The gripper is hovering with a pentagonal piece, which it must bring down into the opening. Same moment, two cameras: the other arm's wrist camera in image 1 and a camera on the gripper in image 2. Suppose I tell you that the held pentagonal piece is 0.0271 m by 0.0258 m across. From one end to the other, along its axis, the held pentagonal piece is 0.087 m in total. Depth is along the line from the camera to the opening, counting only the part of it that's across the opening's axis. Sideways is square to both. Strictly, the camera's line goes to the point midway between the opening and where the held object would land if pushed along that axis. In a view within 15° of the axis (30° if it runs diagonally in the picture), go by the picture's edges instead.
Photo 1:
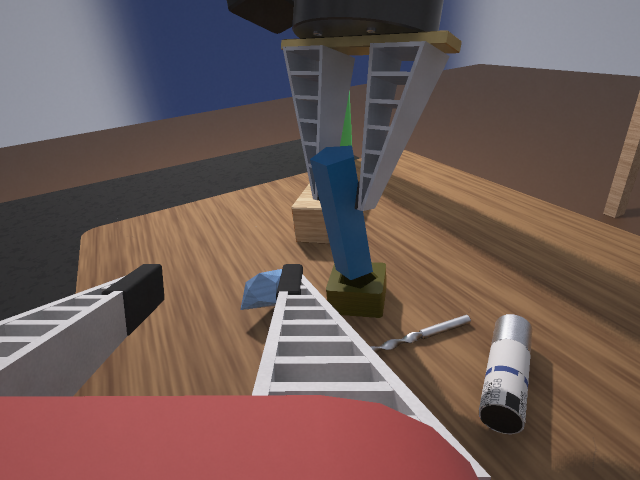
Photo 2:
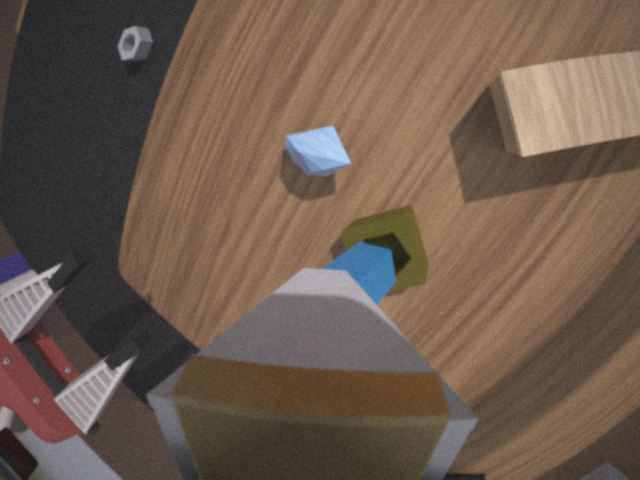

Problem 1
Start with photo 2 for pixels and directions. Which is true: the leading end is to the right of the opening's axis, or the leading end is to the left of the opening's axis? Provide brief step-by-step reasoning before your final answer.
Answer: Leading end at (372, 267), opening at (383, 257)
Gap along the axis ≈ 11.2 mm
Pushed straight in, it lands at (376, 259)
Its miss has a component of 5.5 px to the left
Scale that way ≈ 1.85 px/mm
Offset = 5.5 / 1.85 = 3.0 mm
Answer: Left

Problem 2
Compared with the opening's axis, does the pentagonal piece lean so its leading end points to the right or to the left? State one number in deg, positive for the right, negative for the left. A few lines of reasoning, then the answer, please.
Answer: Leading end at (372, 267)
10 mm back along its center line: (365, 273)
If it were straight, that would be at (367, 275)
The difference has a component of 2.9 px to the left
At about 2.05 px/mm, that's 2.9 / 2.05 = 1.4 mm
Its rear end leans asin(1.4 / 10) = 8° that way, so its leading end points to the right
Answer: 8

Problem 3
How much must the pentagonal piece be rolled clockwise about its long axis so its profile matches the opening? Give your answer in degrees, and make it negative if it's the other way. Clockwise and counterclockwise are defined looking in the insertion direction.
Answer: -24

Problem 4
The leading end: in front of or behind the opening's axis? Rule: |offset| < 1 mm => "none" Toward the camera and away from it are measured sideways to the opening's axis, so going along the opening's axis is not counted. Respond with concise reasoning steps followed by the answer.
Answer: Photo 2: leading end at (372, 267), opening at (383, 257)
Photo 1: leading end at (355, 266), opening at (356, 276)
Let g be the gap along the axis, d the offset away from photo 2's camera, and s the offset to the right in photo 2
s ≈ -3.0 mm
In photo 2 it looks 7.0 mm out along the axis: 0.4 g + 0.91 d + 0.02 s = 7.0
In photo 1 it looks 6.7 mm out along the axis: 0.81 g - 0.46 d + 0.35 s = 6.7
Solving: g = 11.2 mm, d = 2.8 mm
Answer: Behind

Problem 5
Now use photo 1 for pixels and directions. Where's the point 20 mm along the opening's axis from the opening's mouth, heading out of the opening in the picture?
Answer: (355, 253)

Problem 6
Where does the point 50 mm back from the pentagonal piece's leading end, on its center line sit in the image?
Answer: (343, 207)

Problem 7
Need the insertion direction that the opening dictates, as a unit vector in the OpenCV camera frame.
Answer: [0.09, 0.86, 0.50]

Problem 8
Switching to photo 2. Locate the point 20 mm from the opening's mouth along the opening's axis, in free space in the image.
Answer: (376, 272)

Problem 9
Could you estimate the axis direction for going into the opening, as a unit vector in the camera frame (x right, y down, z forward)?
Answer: [0.35, -0.31, 0.88]

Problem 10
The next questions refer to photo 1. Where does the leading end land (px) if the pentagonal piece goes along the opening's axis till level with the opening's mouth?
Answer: (356, 279)

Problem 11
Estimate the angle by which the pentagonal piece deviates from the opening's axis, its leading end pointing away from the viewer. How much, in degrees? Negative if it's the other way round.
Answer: 6

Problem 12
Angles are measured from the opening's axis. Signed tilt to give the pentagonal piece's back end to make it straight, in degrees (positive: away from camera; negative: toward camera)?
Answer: +6°
